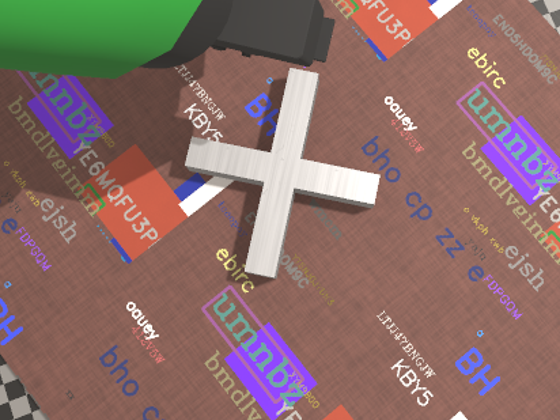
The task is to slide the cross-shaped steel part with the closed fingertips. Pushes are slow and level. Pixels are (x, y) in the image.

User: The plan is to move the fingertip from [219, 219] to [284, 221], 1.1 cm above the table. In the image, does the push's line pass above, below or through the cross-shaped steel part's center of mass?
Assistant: Below it

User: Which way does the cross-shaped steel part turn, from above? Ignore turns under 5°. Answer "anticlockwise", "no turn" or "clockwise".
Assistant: anticlockwise
